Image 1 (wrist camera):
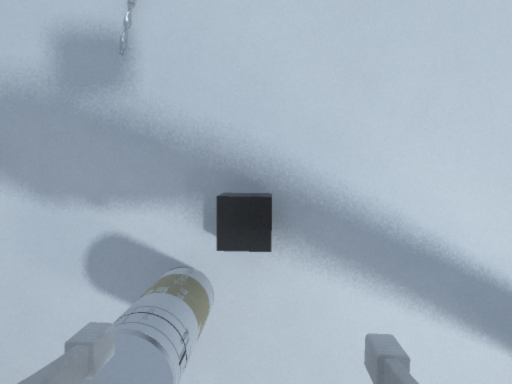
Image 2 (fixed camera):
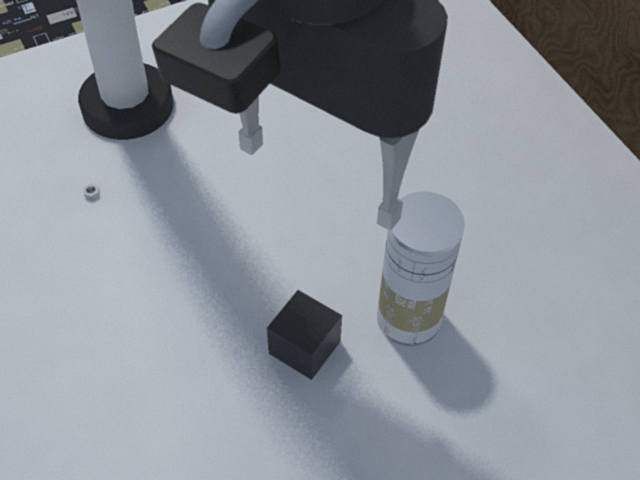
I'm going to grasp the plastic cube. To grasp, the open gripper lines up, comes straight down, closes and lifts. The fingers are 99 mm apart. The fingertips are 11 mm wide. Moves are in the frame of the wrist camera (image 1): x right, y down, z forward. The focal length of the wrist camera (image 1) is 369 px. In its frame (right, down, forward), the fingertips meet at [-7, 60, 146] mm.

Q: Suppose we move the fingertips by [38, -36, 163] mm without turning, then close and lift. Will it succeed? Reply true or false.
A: false

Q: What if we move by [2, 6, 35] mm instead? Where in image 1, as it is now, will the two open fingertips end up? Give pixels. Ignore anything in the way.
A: [146, 323] and [348, 331]

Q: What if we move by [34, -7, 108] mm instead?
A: [223, 267] and [367, 272]

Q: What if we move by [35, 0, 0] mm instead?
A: [201, 339] and [452, 349]
